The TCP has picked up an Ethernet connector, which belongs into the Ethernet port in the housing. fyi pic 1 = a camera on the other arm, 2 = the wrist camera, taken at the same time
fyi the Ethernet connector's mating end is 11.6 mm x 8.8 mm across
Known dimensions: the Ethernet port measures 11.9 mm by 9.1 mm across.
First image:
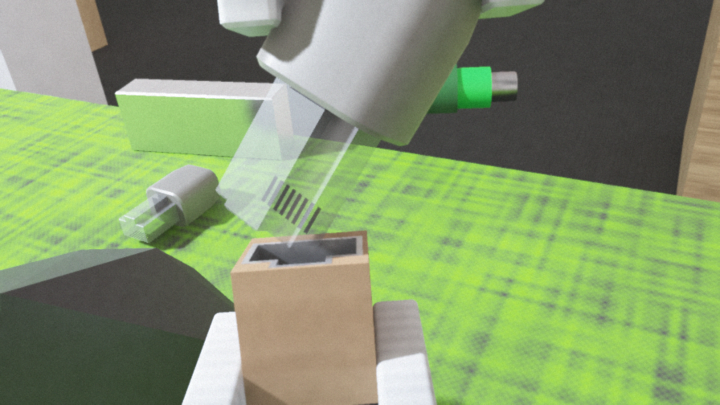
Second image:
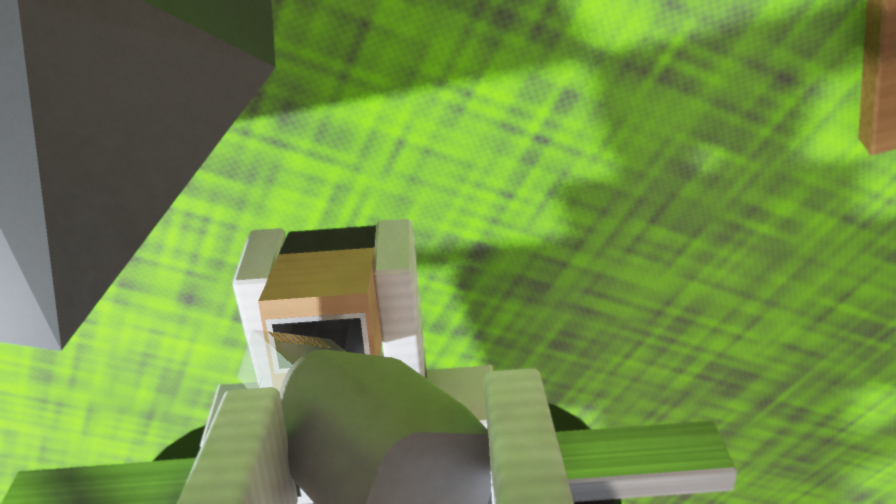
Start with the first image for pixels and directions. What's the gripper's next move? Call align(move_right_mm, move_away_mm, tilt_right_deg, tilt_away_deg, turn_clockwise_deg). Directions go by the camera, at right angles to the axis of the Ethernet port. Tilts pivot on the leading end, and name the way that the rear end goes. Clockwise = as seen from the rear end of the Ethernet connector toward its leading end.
align(4.0, -0.9, -34, 6, -27)
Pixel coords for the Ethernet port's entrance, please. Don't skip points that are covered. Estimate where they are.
(304, 249)
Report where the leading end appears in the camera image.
(266, 220)
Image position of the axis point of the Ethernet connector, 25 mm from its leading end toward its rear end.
(377, 24)
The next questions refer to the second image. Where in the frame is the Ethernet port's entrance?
(319, 343)
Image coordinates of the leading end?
(284, 357)
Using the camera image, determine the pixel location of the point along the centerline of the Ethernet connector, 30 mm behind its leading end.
(411, 470)
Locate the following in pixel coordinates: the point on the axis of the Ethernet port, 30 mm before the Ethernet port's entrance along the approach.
(282, 489)
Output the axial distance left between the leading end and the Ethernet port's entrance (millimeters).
3.7 mm
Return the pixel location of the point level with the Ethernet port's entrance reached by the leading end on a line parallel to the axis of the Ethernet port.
(289, 343)
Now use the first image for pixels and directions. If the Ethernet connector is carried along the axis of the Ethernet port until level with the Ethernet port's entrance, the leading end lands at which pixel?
(270, 251)
